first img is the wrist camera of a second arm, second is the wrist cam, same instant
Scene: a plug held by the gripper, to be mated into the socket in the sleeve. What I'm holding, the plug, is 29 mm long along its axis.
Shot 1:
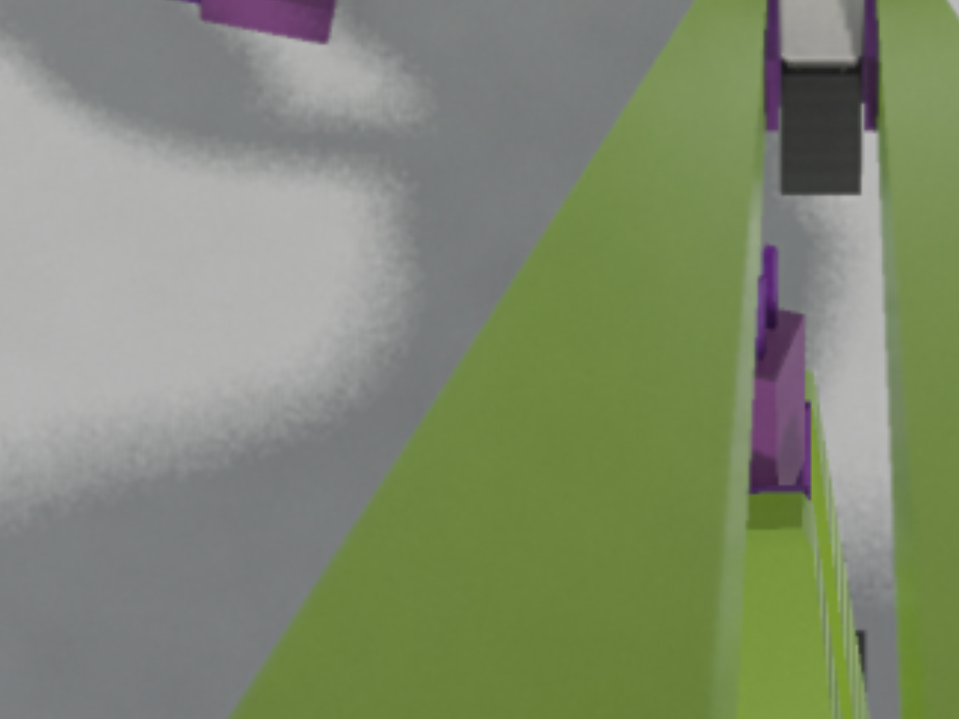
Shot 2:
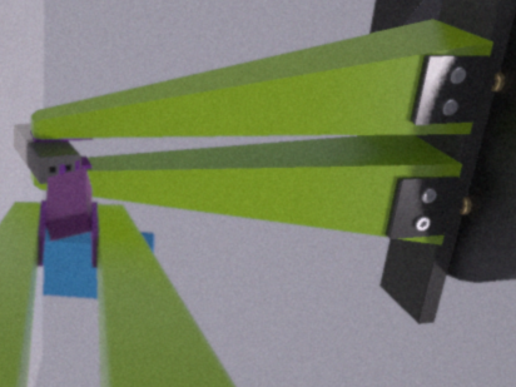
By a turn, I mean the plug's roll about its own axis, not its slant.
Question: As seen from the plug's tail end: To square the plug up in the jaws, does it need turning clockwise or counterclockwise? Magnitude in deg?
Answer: clockwise, 16.9 degrees
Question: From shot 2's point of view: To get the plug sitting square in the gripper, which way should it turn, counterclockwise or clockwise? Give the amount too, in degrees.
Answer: clockwise, 16.9 degrees
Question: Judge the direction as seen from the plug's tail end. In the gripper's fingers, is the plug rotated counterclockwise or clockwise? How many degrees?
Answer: counterclockwise, 16.9 degrees
